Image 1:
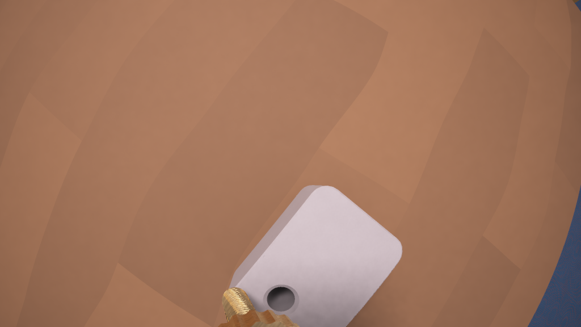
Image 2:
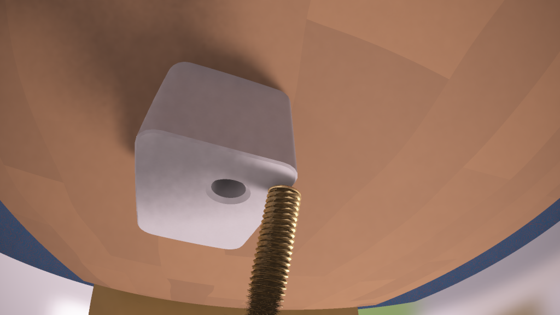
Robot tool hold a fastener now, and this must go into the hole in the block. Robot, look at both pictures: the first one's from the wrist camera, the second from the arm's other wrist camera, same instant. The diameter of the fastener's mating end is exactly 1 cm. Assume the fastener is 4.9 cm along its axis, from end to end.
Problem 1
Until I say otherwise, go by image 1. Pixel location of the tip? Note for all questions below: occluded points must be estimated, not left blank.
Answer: [234, 299]

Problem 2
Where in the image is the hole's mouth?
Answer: [281, 300]

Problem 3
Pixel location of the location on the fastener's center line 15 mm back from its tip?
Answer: [240, 313]

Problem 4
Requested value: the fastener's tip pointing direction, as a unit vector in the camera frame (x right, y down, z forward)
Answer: [-0.31, 0.13, 0.94]

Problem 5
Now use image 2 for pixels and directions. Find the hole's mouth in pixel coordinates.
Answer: [228, 192]

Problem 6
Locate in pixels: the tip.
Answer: [284, 192]

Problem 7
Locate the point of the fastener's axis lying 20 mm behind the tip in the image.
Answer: [272, 259]

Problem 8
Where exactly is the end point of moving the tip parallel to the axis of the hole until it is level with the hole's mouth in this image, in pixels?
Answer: [284, 186]

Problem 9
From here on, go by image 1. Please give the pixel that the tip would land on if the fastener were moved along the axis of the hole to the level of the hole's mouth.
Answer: [235, 296]

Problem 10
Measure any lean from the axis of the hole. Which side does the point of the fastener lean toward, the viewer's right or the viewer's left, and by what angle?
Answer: The viewer's left, 13°

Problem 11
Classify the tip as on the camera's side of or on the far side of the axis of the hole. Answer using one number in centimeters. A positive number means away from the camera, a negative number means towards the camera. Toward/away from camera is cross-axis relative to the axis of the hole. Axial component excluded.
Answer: -0.05

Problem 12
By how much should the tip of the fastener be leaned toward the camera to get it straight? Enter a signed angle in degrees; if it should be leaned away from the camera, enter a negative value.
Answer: 5°

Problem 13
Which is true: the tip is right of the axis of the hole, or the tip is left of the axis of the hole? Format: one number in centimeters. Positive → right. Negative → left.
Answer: -1.73

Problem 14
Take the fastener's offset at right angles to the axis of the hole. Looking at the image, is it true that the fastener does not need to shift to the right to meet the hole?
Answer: No
